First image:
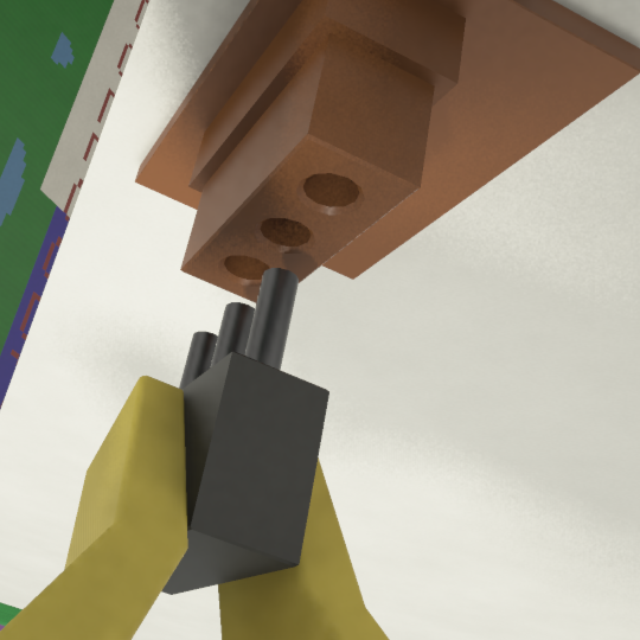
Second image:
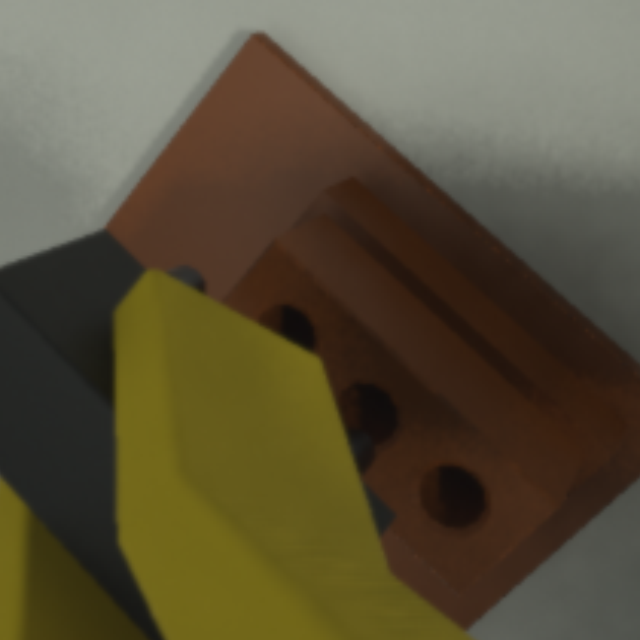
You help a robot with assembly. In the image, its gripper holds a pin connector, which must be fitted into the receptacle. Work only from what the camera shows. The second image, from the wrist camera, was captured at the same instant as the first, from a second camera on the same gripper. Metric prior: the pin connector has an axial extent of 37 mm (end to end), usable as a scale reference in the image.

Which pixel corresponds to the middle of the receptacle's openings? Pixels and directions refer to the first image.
[284, 236]
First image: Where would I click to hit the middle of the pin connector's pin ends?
[241, 310]
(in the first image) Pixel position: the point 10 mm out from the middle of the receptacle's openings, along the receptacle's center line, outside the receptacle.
[270, 298]
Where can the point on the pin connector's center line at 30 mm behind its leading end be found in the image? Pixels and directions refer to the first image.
[193, 512]
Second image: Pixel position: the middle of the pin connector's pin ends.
[267, 366]
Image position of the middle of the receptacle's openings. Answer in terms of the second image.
[364, 416]
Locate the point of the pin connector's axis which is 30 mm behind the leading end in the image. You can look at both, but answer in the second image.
[137, 460]
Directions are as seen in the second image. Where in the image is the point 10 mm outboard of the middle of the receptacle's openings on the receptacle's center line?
[334, 445]
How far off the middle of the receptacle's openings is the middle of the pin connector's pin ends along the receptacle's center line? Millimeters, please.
7 mm
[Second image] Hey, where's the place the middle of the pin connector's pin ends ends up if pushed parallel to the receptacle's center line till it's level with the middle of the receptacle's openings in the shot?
[292, 348]
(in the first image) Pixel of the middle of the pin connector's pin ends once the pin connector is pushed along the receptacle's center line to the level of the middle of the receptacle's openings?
[251, 267]
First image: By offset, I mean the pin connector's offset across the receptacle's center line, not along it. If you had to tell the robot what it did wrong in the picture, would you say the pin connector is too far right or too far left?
I'd say it's too far left.
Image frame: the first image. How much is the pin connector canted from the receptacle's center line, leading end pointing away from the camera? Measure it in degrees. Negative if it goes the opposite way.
0
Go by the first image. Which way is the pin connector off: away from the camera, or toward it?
away
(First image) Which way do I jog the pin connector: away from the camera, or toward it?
toward
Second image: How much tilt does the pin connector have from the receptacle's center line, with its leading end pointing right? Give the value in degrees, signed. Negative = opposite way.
0
